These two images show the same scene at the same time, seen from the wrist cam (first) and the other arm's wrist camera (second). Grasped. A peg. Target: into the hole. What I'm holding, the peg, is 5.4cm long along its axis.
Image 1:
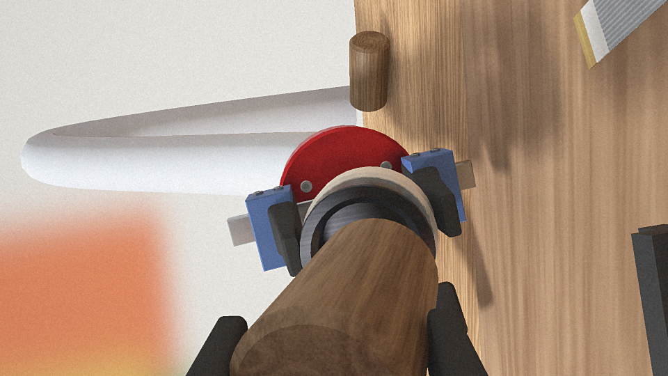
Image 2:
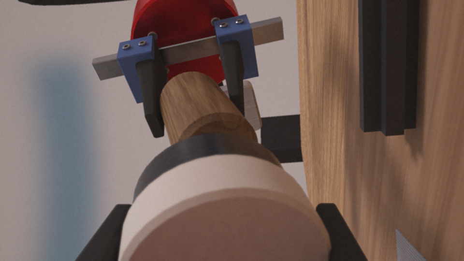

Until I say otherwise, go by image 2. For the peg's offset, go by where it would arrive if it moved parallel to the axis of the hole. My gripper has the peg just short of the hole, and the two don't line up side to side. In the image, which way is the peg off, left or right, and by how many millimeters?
Right, 5 mm
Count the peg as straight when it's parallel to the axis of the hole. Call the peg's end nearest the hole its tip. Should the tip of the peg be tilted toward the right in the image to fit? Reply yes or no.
no
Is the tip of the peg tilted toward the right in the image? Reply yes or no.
yes
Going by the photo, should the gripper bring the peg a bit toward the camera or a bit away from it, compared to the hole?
A bit toward the camera, 3 mm.
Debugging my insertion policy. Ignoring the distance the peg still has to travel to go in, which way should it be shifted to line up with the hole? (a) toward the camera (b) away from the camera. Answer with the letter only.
a
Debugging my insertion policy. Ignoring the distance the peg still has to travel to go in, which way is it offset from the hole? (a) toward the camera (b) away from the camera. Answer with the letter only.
b
